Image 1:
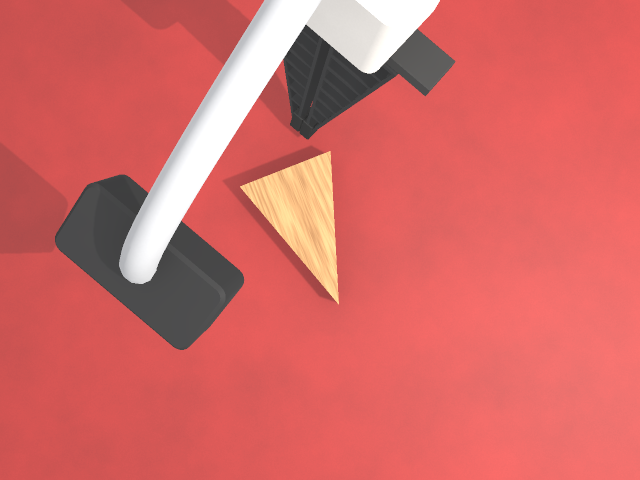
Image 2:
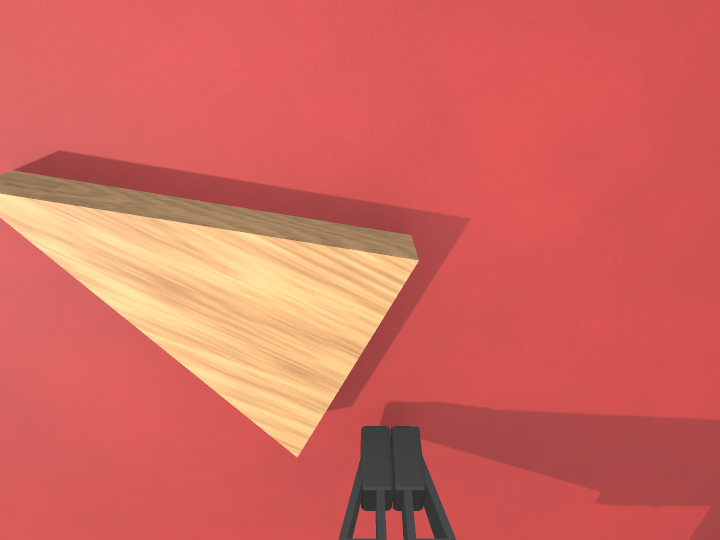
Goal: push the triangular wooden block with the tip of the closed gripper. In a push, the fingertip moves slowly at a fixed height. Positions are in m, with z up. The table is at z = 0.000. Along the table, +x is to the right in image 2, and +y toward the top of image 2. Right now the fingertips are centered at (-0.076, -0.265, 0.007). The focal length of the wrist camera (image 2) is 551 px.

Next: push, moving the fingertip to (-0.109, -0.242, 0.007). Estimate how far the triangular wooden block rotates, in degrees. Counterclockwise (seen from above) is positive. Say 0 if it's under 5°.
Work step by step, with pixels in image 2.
The push goes from (389, 437) to (256, 361).
In image 2, it goes mostly left.
The center of mass is at (242, 296).
The push's line passes below the center of mass.
Pushing left, below the center of mass, turns it clockwise.
Answer: -21

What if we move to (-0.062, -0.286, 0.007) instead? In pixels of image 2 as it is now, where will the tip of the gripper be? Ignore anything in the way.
(438, 498)

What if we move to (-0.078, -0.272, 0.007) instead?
(380, 456)

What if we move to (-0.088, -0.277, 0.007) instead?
(342, 474)
